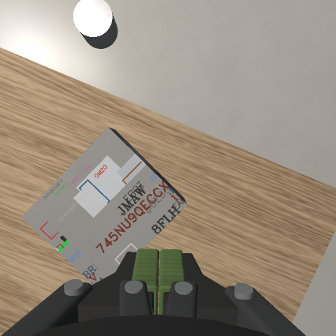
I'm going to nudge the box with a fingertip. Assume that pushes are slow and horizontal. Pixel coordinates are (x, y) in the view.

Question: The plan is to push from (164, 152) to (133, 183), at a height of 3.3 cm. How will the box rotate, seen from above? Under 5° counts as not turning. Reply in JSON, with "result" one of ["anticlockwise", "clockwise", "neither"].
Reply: {"result": "neither"}
